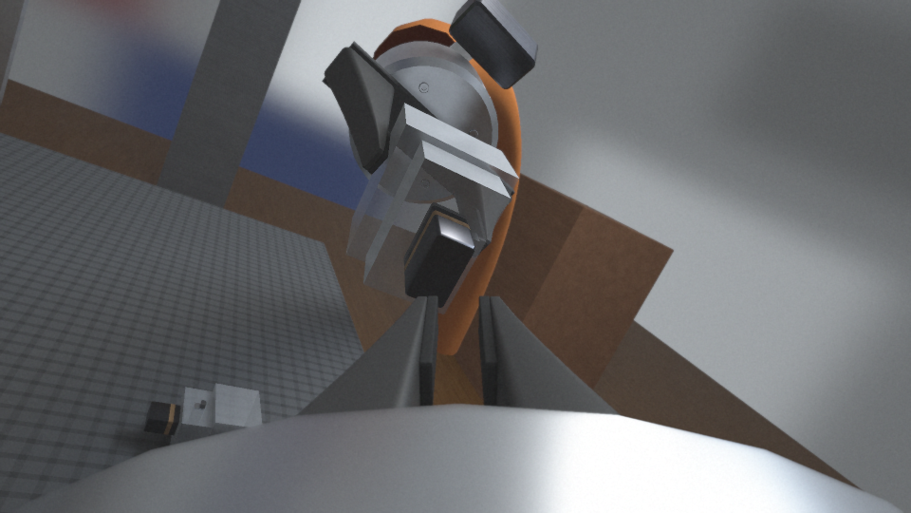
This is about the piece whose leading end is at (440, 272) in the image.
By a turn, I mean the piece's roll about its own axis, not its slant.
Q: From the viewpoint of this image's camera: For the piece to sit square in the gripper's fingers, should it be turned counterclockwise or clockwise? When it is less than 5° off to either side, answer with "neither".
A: Clockwise

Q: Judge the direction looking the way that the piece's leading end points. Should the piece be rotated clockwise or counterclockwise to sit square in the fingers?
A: Counterclockwise

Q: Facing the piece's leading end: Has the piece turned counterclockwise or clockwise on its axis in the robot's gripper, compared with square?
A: Counterclockwise

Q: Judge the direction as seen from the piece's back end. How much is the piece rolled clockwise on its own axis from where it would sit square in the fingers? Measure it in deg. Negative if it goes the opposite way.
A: 16
